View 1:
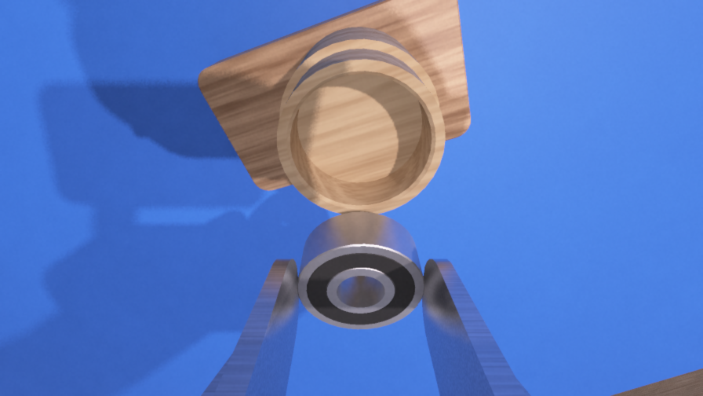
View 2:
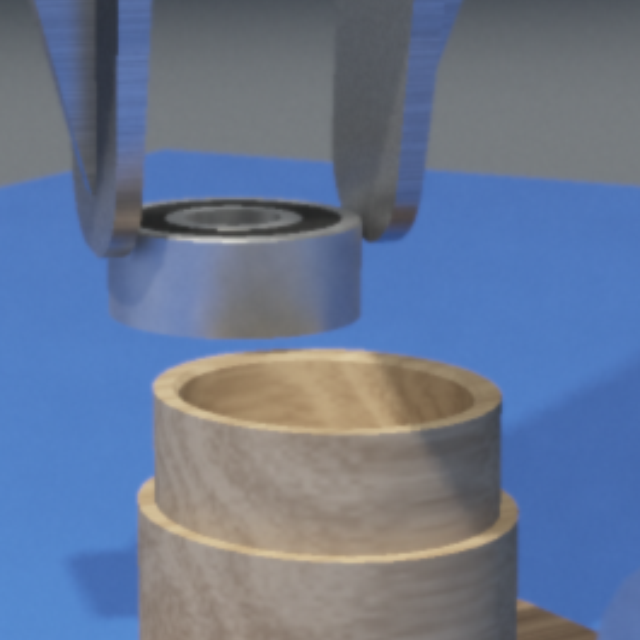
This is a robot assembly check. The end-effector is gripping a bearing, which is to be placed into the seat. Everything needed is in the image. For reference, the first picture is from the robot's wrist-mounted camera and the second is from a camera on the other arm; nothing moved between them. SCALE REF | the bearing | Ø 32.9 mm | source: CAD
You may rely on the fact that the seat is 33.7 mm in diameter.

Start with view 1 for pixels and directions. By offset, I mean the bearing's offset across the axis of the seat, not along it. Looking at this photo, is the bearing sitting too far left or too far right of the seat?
It's sitting too far left.
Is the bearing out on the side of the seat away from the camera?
Yes
